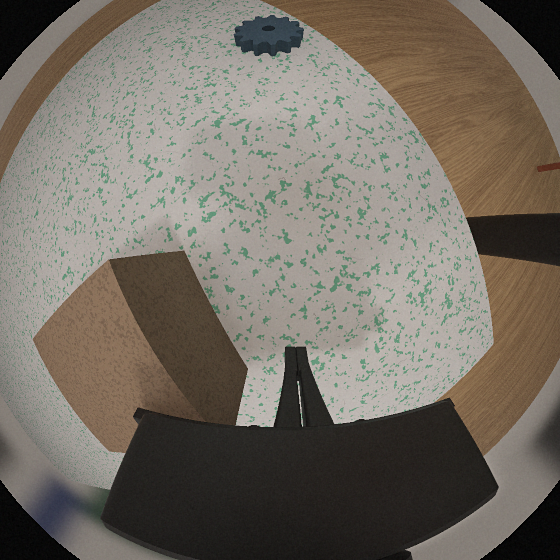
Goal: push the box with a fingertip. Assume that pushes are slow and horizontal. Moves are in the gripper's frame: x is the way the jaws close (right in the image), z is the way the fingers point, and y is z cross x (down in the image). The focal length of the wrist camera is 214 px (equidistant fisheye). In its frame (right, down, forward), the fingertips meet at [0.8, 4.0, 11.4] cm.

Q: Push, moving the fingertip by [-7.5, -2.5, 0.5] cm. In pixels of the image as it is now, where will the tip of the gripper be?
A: [163, 304]

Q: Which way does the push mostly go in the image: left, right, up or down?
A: left

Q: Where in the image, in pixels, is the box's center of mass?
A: [133, 361]

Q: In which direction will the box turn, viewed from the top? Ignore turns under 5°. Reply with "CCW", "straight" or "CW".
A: CCW
